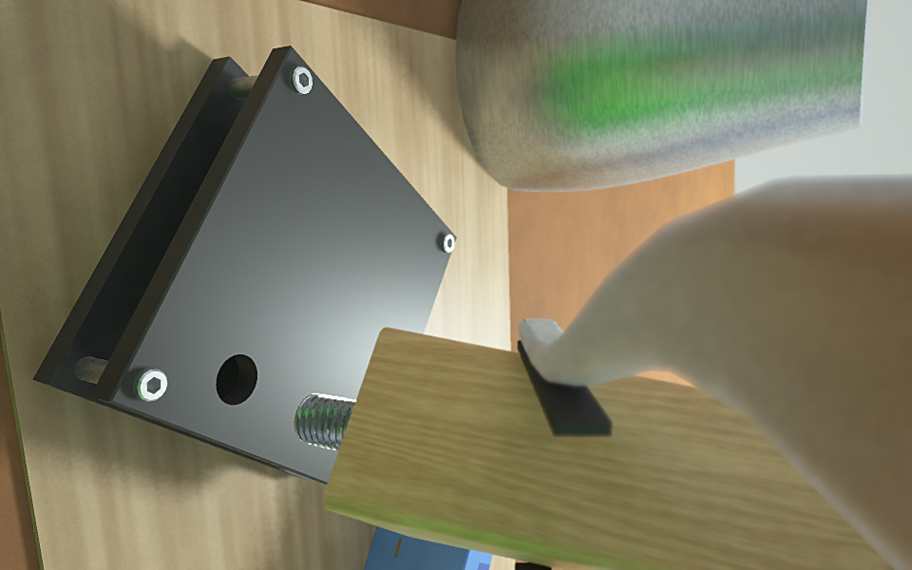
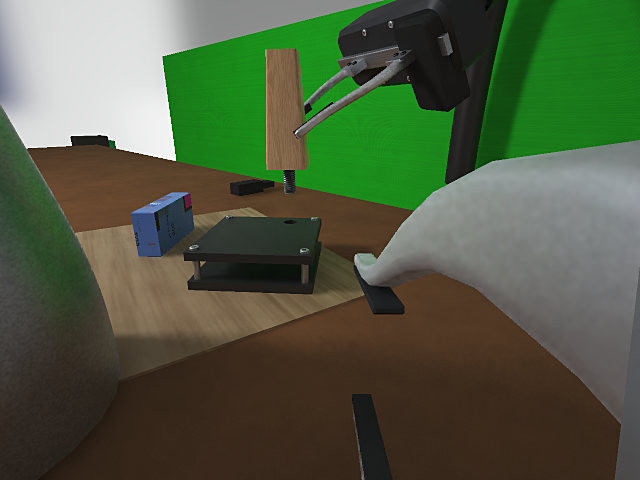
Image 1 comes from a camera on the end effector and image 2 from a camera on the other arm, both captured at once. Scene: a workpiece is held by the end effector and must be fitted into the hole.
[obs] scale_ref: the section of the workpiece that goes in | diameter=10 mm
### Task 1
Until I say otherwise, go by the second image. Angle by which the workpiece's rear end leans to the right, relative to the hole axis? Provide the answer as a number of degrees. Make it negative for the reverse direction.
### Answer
-1.3
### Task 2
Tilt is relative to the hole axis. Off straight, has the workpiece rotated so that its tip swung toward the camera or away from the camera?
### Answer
Away from the camera
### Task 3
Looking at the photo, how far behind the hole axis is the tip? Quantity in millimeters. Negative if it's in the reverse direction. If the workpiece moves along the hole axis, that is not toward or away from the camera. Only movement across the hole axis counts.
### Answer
4.2
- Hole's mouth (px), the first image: (237, 379)
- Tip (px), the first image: (310, 418)
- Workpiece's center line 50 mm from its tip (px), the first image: (548, 466)
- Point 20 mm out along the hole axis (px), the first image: (303, 394)
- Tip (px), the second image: (290, 192)
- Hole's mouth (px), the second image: (290, 222)
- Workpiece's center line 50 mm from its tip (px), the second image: (286, 129)
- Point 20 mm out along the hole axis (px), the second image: (289, 198)
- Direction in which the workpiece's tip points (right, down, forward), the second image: [0.02, 0.93, 0.37]
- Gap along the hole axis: 23.9 mm
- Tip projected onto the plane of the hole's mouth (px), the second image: (290, 220)
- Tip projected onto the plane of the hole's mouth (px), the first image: (230, 398)
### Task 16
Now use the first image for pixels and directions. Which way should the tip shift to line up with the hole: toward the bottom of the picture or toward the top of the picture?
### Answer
Up
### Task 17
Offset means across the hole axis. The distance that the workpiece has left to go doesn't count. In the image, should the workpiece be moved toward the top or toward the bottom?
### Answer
Top
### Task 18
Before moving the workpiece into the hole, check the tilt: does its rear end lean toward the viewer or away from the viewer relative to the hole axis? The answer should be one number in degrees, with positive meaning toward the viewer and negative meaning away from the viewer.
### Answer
-1.3
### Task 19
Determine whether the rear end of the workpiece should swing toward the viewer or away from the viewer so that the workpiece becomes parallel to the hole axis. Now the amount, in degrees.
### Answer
Toward, 1.3 degrees
